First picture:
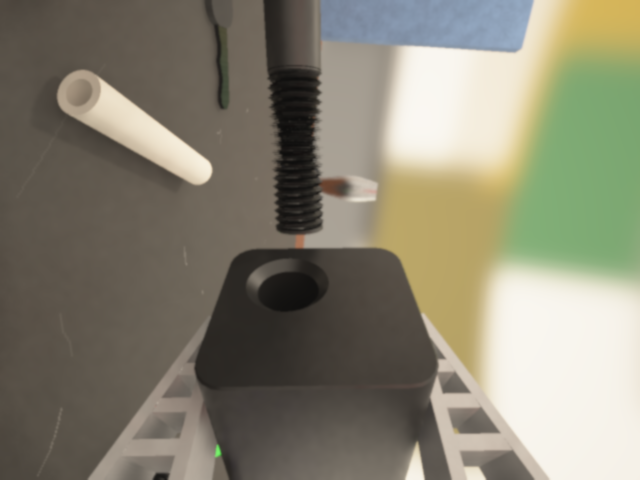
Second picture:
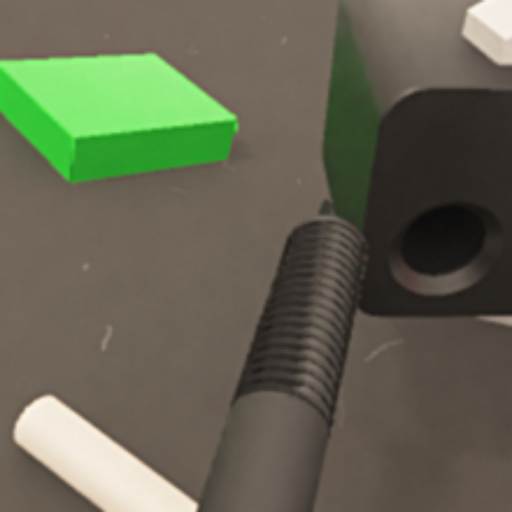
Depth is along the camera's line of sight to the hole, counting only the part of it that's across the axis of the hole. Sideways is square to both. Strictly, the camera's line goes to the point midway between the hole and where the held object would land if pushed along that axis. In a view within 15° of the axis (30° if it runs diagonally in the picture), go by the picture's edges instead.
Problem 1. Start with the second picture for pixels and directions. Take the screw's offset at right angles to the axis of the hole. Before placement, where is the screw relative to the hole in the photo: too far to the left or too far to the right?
It's too far to the left.

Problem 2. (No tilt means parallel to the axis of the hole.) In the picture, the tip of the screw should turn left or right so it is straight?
left

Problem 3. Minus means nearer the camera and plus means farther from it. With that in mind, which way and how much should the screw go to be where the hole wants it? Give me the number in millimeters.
+8 mm

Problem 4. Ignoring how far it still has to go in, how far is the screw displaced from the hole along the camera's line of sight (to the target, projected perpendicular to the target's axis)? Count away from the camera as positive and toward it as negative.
-8 mm

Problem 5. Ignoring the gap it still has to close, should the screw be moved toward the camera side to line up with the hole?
No
